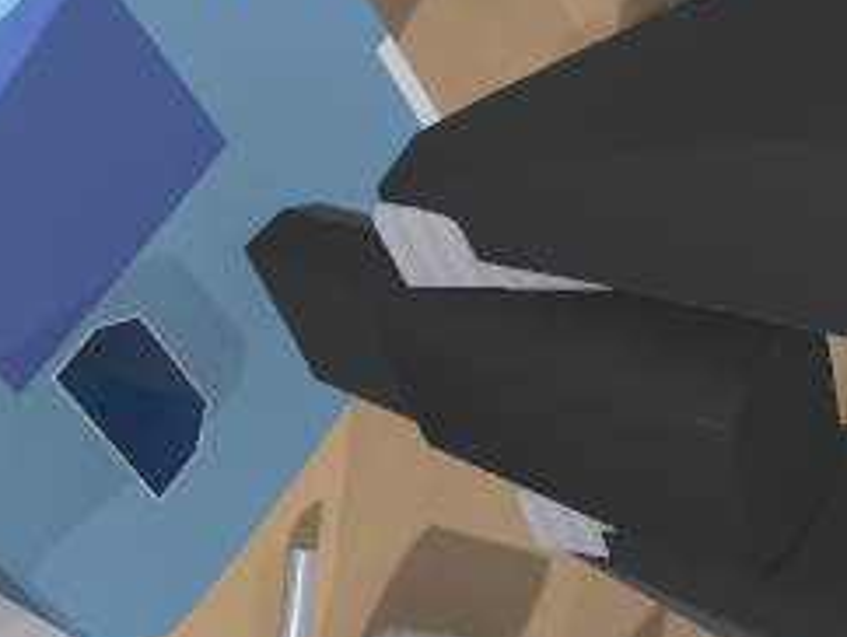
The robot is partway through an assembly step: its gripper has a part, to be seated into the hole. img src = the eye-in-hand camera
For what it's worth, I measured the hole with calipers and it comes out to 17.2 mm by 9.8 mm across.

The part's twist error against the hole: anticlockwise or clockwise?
The twist error is clockwise.
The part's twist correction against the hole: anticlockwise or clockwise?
The twist correction is anticlockwise.
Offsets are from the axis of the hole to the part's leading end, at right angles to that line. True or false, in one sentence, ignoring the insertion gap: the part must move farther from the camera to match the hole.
False, it must not move farther from the camera.
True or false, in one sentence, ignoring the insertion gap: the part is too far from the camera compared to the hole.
True, it is too far from the camera.
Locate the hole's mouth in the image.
(141, 400)
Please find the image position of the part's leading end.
(311, 282)
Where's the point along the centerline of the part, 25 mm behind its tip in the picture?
(510, 348)
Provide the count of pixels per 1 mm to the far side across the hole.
8.7
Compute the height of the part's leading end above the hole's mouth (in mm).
7
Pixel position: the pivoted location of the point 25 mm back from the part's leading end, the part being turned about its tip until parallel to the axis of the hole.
(521, 305)
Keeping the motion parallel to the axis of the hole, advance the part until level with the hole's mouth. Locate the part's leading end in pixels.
(263, 277)
